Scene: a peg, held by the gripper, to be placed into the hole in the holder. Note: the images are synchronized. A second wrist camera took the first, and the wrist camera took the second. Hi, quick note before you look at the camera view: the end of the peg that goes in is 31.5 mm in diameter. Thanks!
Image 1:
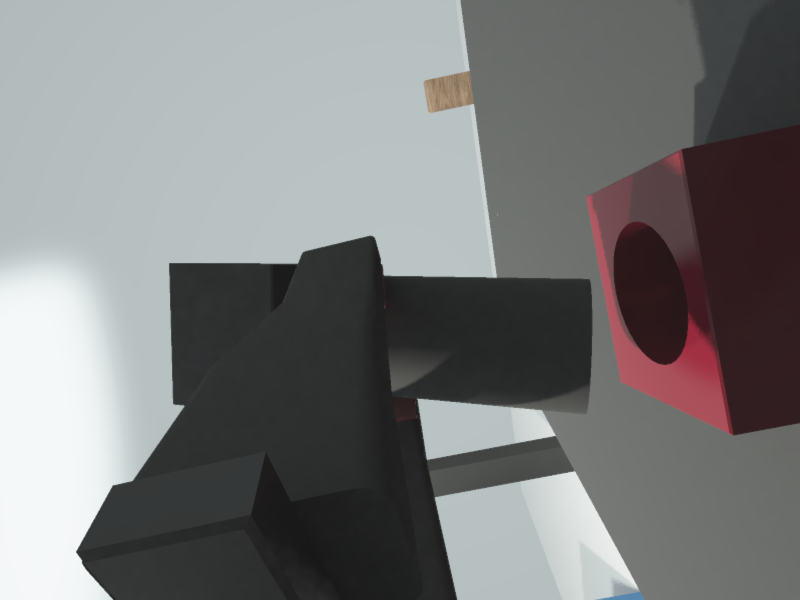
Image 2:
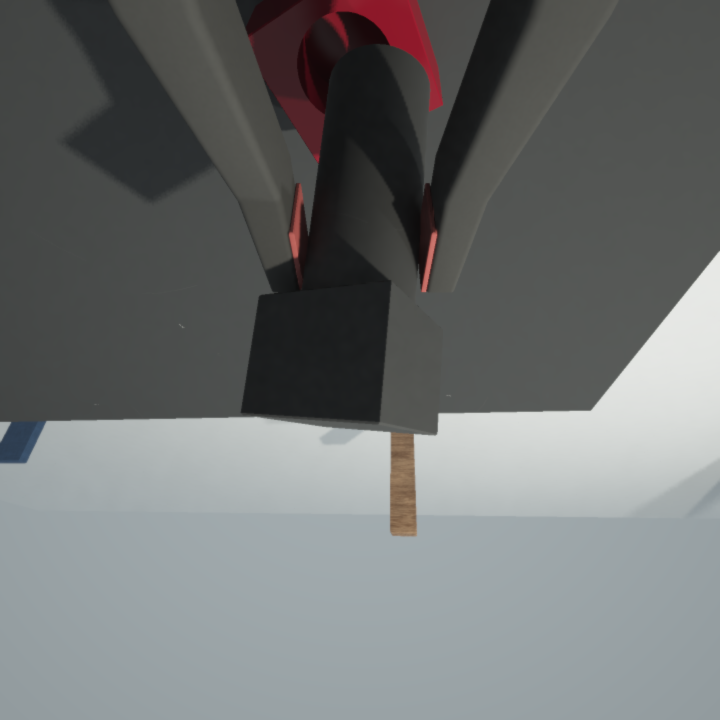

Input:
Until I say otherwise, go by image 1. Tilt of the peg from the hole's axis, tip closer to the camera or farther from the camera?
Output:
Closer
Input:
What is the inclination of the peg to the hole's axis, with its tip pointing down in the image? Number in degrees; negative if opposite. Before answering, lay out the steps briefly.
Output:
Tip at [586, 346]
50 mm back along its center line: [385, 335]
If it were straight, that would be at [378, 386]
The difference has a component of 49.6 px up in the image
At about 4.0 px/mm, that's 49.6 / 4.0 = 12.4 mm
Its tail end leans asin(12.4 / 50) = 14° that way, so its tip points down in the image
Answer: 14
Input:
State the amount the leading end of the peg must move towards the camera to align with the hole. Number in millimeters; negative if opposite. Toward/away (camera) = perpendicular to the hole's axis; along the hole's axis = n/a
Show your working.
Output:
Image 1: tip at [586, 346], hole at [645, 293]
Image 2: tip at [379, 92], hole at [345, 71]
Let g be the gap along the axis, d the offset away from image 1's camera, and s the offset downward in image 1
s ≈ 9.2 mm
In image 1 it looks 14.6 mm out along the axis: 0.91 g + 0.41 d - 0.02 s = 14.6
In image 2 it looks 11.1 mm across the axis (right is positive): 0.72 d + 0.7 s = 11.1
Solving: g = 13.3 mm, d = 6.5 mm
Answer: 6.5
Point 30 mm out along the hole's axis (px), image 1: [512, 319]
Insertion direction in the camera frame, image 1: [0.98, -0.20, -0.03]
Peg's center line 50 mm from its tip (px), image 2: [364, 238]
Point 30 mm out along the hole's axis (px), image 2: [339, 120]
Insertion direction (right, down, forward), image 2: [0.04, -0.84, 0.54]
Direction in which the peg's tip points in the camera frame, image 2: [0.09, -0.97, 0.21]
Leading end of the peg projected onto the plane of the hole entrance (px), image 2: [380, 72]
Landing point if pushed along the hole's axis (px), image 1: [643, 335]
